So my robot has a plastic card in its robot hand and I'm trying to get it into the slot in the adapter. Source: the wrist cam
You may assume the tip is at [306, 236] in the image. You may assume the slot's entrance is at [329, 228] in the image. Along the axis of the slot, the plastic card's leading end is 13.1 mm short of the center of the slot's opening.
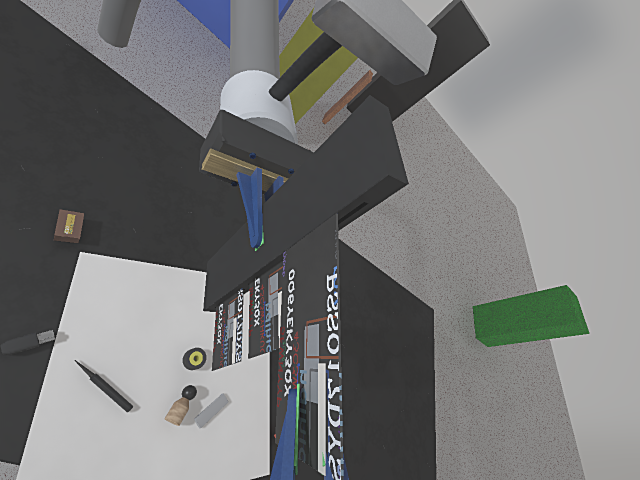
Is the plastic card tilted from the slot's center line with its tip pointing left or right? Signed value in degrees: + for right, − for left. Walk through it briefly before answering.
Tip at [306, 236]
50 mm back along its center line: [304, 353]
If it were straight, that would be at [314, 351]
The difference has a component of 11.5 px left
At about 2.57 px/mm, that's 11.5 / 2.57 = 4.5 mm
Its rear end leans asin(4.5 / 50) = 5° that way, so its tip points right
So: 5
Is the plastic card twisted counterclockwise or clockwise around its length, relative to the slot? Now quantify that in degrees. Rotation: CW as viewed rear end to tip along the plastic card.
Counterclockwise, 10°
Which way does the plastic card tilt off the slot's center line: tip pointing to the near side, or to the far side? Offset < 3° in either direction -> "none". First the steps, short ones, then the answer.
If it were straight, the plastic card would be seen about 62° from end-on
It's seen about 69° from end-on
Its rear end leans 69 - 62 = 7° to the far side, so its tip points to the near side
So: Near side
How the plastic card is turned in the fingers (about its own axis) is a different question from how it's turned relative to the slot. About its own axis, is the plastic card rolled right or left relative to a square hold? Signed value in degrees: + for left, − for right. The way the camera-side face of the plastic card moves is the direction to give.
-26
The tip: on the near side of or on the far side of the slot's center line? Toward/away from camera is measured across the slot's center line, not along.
Near side
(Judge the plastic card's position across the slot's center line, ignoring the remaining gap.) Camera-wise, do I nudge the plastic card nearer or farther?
farther
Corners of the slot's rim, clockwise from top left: [297, 249], [364, 201], [368, 203], [301, 250]
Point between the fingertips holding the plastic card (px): [310, 390]
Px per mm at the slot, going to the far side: 0.9
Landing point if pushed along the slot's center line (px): [304, 211]
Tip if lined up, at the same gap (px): [331, 251]
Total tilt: 8°
